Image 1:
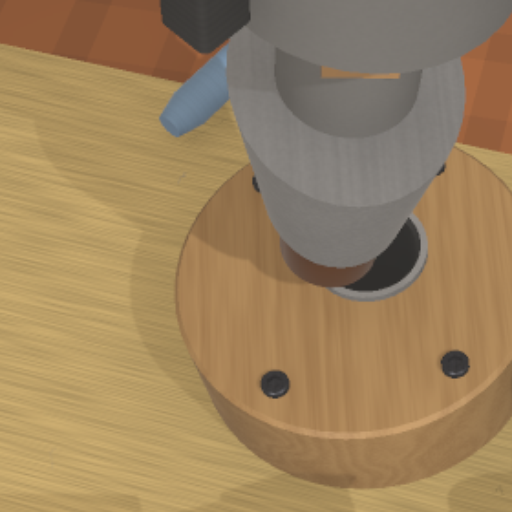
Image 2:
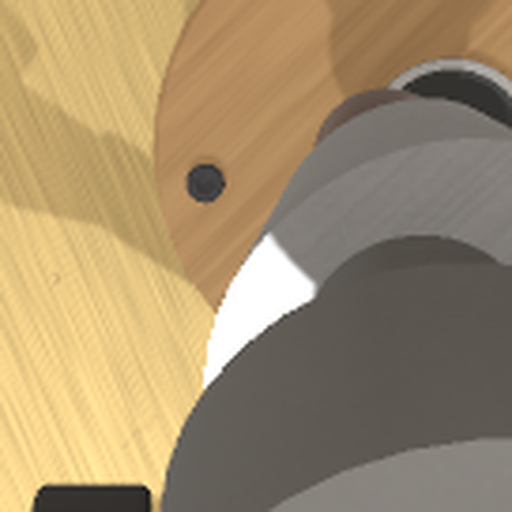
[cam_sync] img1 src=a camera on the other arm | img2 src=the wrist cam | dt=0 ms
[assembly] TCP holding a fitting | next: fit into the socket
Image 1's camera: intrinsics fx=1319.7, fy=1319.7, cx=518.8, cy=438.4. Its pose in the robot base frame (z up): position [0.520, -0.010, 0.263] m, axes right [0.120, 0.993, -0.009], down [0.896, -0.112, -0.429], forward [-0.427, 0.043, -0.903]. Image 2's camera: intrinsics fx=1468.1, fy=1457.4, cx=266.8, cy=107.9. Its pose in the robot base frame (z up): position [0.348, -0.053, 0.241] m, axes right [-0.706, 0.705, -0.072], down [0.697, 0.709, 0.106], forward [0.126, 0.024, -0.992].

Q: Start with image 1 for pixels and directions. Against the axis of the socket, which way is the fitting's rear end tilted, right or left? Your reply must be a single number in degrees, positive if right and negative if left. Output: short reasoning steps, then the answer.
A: Tip at (328, 246)
50 mm back along its center line: (344, 101)
If it were straight, that would be at (286, 78)
The difference has a component of 51.4 px right
At about 6.01 px/mm, that's 51.4 / 6.01 = 8.6 mm
Its rear end leans asin(8.6 / 50) = 10° that way, so its tip points left
Final answer: 10

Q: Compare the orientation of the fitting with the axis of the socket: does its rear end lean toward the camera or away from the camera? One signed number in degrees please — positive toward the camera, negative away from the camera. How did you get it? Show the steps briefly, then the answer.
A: Tip at (328, 246)
50 mm back along its center line: (344, 101)
If it were straight, that would be at (286, 78)
The difference has a component of 29.1 px toward the camera
At about 4.7 px/mm, that's 29.1 / 4.7 = 6.2 mm
Its rear end leans asin(6.2 / 50) = 7° that way, so its tip points away from the camera
Final answer: 7

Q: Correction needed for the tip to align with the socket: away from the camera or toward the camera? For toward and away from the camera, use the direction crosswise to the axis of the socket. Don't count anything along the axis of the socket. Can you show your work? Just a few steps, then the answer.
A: Tip at (328, 246), socket at (368, 246)
Gap along the axis ≈ 11.6 mm
Pushed straight in, it lands at (336, 277)
Its miss has a component of 23.5 px toward the camera
Scale that way ≈ 3.99 px/mm
Offset = 23.5 / 3.99 = 5.9 mm
Final answer: Away
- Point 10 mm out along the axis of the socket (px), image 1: (362, 219)
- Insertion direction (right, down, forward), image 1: [0.01, 0.43, 0.90]
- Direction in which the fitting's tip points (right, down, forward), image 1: [-0.19, 0.35, 0.92]
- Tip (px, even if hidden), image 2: (383, 152)
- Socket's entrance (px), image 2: (451, 144)
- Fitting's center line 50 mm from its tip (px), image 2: (413, 309)
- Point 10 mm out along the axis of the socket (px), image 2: (455, 154)
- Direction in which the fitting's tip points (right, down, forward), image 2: [0.01, -0.31, 0.95]
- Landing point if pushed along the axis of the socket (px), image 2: (383, 142)
